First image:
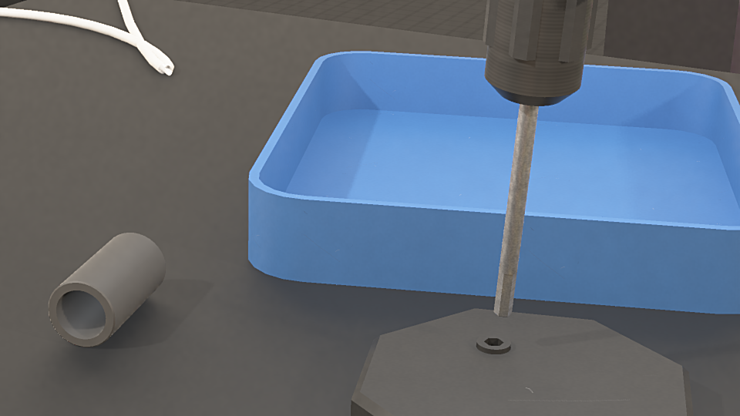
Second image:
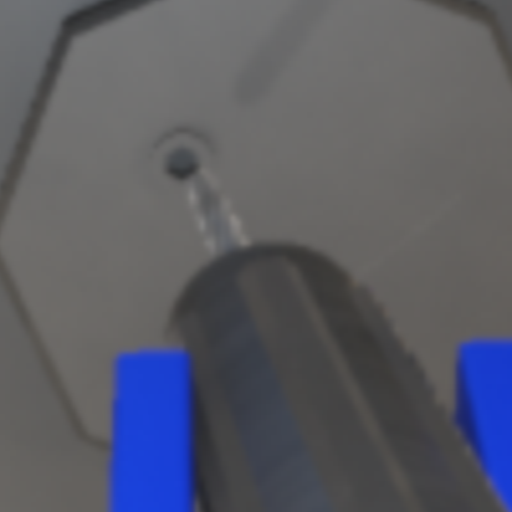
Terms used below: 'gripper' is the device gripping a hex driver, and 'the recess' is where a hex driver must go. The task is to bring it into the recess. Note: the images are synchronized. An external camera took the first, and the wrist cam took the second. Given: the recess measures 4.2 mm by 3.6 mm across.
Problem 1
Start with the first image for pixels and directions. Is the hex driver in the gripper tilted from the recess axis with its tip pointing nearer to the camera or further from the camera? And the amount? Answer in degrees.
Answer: 5 degrees further
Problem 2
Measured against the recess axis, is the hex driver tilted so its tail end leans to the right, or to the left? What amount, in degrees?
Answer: 3 degrees right
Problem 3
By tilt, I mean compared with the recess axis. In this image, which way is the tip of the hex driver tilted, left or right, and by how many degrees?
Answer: Left, 3 degrees
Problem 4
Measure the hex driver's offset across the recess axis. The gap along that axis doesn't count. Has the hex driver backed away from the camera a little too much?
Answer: No
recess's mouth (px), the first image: (493, 342)
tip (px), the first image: (502, 313)
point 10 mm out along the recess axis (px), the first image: (497, 297)
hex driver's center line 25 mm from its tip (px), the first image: (516, 203)
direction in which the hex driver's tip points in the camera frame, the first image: [-0.07, 0.90, 0.43]
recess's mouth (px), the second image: (182, 163)
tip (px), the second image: (201, 183)
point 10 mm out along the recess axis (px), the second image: (185, 182)
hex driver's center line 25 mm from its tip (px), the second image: (230, 251)
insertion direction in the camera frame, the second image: [-0.04, -0.15, 0.99]
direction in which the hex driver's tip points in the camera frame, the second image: [-0.12, -0.21, 0.97]
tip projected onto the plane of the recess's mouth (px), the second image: (199, 169)
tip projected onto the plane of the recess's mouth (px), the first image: (500, 345)
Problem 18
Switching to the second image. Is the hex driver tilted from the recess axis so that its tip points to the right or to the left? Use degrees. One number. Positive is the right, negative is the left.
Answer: -5
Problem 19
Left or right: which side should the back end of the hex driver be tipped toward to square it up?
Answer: Left
